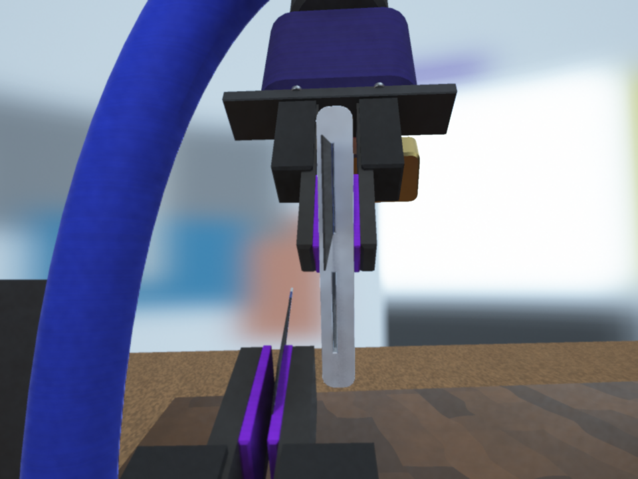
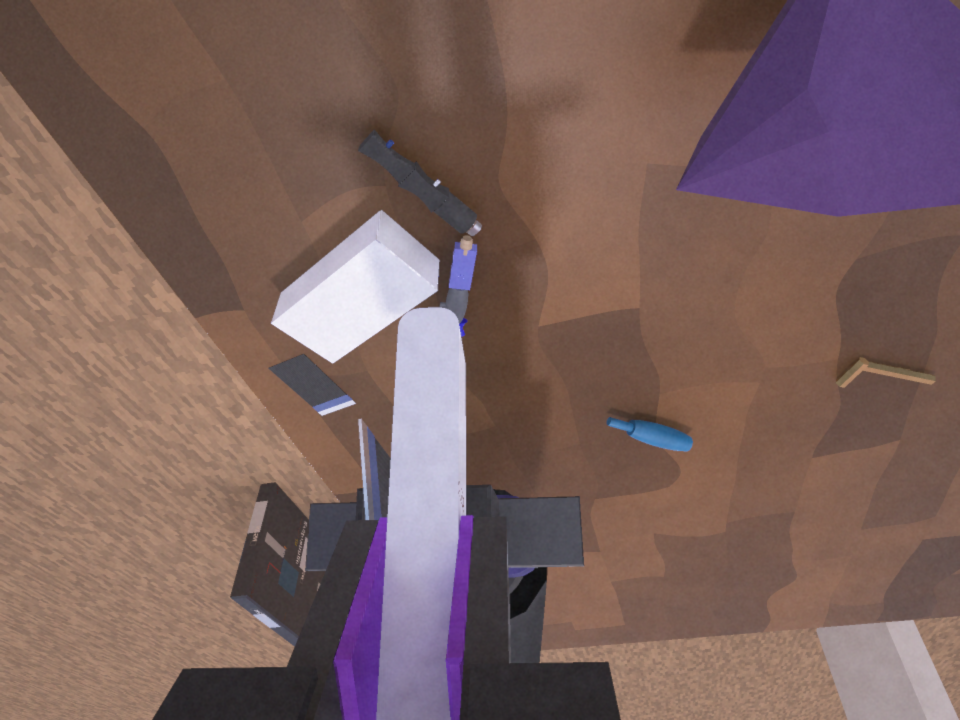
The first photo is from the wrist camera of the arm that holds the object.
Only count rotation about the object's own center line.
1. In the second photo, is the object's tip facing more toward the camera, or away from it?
toward
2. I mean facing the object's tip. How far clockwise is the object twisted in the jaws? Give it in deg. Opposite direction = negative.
-9
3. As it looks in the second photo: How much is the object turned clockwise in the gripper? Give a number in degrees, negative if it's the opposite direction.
-9
